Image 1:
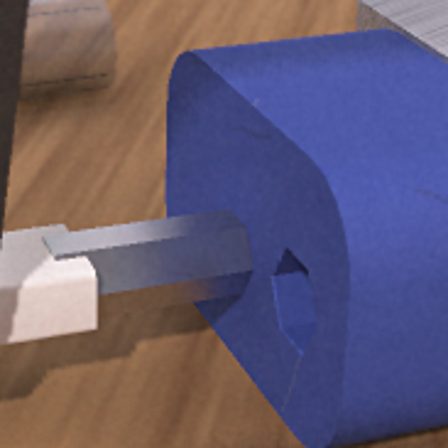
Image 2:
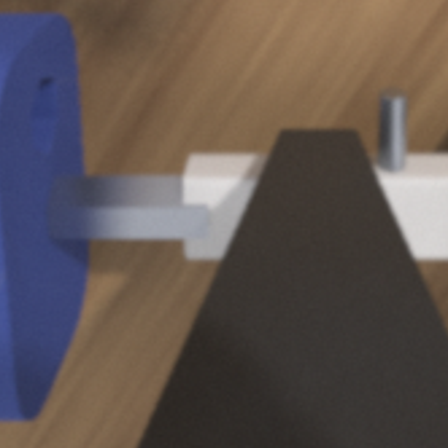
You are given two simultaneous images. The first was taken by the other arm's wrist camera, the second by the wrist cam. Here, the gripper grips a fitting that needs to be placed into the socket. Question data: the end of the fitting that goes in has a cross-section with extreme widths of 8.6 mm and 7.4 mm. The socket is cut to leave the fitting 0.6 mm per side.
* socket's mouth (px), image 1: [293, 300]
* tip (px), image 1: [237, 250]
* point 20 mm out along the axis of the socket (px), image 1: [85, 335]
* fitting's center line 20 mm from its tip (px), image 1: [44, 281]
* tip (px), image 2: [56, 206]
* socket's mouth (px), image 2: [45, 115]
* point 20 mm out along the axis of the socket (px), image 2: [210, 115]
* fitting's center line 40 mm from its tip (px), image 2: [374, 206]
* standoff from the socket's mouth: 0.0 cm
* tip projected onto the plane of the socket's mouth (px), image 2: [55, 206]
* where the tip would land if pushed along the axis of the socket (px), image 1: [239, 250]
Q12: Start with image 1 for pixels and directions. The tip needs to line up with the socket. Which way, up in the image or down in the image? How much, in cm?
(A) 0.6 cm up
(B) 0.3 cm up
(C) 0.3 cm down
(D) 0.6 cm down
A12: D
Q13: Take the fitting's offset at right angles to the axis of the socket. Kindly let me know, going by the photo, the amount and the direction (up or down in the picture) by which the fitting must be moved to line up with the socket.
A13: Down, 6 mm
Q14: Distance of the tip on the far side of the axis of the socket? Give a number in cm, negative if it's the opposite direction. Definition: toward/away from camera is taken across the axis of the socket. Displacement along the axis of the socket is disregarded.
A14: 1.2
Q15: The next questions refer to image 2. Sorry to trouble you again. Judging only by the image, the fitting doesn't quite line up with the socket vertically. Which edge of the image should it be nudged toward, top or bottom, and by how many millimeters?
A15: Top, 11 mm
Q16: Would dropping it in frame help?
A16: No
